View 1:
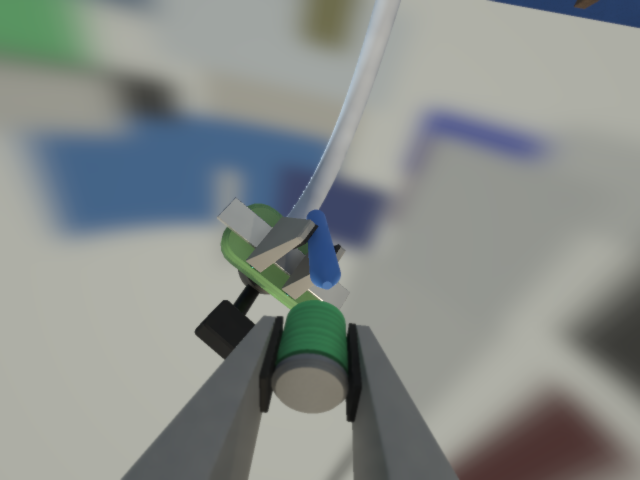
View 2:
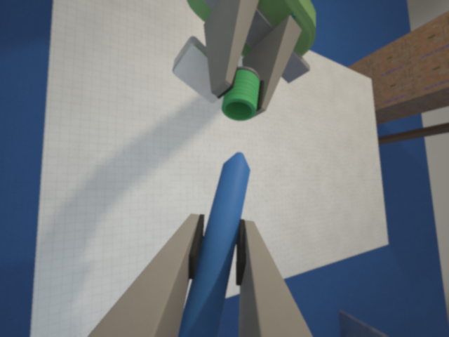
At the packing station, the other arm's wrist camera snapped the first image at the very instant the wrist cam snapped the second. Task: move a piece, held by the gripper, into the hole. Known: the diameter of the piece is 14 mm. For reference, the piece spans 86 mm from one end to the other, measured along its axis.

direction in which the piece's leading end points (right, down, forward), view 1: [0.06, 0.40, -0.91]
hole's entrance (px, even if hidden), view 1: (315, 323)
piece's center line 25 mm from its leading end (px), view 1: (322, 258)
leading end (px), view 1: (327, 285)
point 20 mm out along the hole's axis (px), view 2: (233, 142)
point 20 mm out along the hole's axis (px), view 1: (319, 288)
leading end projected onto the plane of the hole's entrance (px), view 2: (245, 112)
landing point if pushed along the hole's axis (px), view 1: (325, 330)
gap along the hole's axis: 26.1 mm
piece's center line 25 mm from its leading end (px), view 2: (229, 199)
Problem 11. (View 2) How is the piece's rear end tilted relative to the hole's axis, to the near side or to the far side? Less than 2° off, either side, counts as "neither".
near side
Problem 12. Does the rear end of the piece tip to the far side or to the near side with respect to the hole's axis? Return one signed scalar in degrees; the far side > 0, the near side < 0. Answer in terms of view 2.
-5
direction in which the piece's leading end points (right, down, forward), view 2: [0.24, -0.88, 0.42]
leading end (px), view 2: (239, 153)
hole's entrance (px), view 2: (238, 111)
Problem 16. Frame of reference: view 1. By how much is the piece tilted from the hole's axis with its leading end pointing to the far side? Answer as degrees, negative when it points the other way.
-1
